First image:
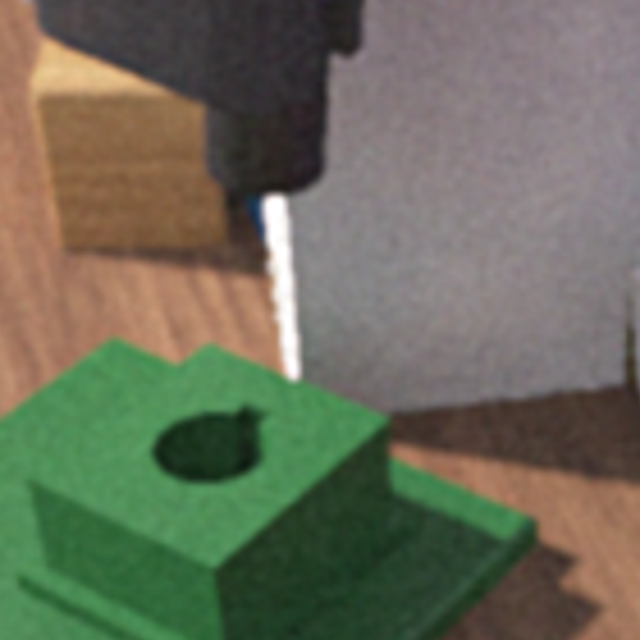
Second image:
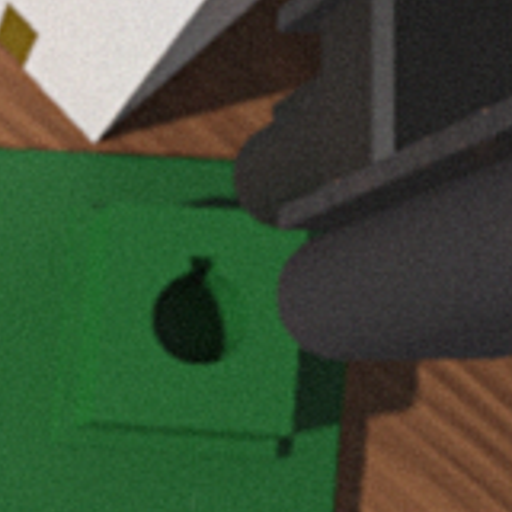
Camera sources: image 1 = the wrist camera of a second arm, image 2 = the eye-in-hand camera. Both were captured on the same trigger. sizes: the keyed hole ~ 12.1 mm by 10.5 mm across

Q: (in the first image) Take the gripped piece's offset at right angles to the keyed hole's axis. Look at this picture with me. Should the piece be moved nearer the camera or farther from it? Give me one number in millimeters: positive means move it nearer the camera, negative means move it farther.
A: +7 mm
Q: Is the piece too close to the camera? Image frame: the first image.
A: No.
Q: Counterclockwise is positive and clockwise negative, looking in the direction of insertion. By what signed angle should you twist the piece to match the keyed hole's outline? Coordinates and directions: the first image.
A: -5°
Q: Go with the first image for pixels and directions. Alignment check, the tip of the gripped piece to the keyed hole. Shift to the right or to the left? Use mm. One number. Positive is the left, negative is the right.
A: 7
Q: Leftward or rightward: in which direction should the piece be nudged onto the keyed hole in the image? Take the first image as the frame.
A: Leftward
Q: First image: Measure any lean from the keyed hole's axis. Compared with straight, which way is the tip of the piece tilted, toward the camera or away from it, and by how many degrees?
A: Away from the camera, 5°
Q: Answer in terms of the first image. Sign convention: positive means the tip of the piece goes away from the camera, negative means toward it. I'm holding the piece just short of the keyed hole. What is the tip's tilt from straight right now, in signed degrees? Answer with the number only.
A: 5
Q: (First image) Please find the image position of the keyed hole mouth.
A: (210, 447)
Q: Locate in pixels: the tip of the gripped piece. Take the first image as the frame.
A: (265, 162)
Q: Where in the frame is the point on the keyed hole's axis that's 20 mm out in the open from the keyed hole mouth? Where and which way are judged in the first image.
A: (185, 247)
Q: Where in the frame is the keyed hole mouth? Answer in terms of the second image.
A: (200, 318)
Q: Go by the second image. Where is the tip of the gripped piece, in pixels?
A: (286, 175)
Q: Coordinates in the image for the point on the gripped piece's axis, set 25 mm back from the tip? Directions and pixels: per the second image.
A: (443, 93)
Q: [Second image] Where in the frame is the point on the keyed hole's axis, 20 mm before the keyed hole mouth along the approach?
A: (261, 285)
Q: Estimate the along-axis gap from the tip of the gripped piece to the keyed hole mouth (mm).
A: 23 mm
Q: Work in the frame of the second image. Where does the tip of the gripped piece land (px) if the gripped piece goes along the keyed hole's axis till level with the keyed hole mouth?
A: (212, 229)
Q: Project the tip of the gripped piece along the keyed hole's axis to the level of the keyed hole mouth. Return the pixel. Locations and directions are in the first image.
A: (284, 393)
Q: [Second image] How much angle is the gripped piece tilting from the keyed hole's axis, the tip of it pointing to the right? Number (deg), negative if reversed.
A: -6
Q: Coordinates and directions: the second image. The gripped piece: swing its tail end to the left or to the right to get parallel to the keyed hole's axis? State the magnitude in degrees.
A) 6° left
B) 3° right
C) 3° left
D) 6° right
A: A
